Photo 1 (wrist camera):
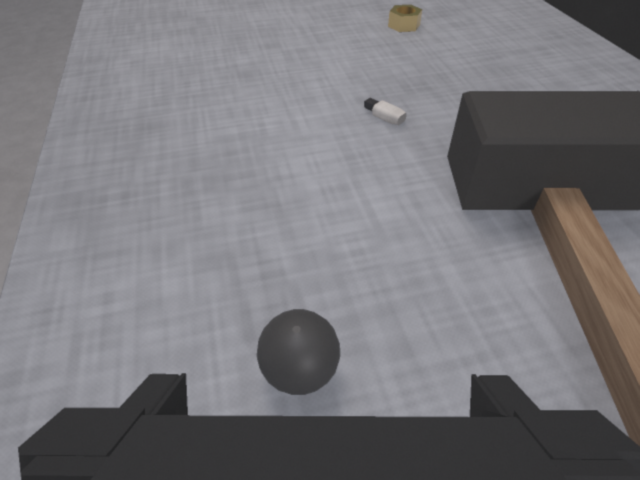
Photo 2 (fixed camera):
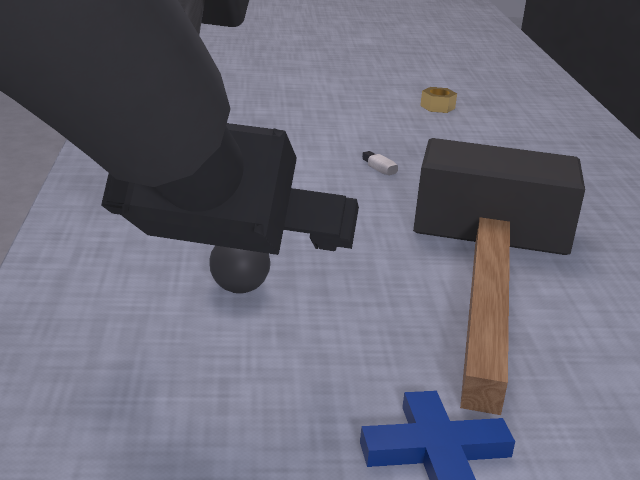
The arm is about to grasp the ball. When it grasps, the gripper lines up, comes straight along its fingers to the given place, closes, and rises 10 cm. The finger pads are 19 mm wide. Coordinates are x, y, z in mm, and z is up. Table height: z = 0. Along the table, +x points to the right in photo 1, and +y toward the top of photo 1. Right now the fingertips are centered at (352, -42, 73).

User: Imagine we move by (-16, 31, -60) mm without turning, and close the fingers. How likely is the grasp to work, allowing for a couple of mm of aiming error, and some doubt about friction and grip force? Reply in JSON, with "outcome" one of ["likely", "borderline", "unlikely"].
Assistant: {"outcome": "borderline"}
